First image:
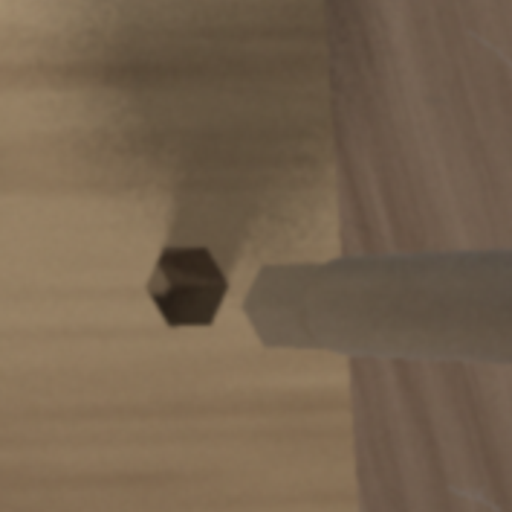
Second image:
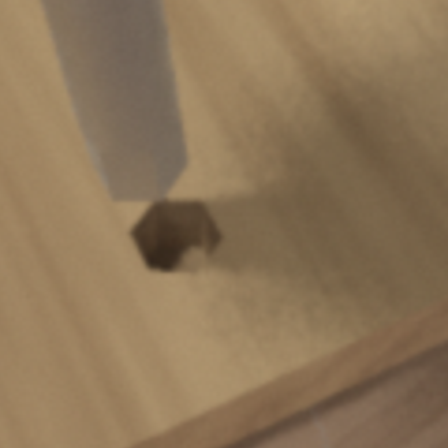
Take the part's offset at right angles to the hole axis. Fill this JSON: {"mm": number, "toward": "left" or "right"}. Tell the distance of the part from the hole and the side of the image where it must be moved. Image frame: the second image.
{"mm": 3.0, "toward": "right"}
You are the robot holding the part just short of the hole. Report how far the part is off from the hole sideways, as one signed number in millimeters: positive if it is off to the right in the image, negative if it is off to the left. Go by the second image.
-3.0 mm
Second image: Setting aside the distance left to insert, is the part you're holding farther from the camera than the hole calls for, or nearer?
Nearer
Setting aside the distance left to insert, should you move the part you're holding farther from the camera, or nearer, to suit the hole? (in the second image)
Farther
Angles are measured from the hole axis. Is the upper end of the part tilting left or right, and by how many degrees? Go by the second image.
Left, 4.3 degrees
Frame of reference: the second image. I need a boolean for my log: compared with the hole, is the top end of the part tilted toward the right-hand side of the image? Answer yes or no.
no
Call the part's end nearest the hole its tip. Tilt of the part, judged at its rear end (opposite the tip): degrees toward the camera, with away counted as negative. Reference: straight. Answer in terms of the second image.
2.0°
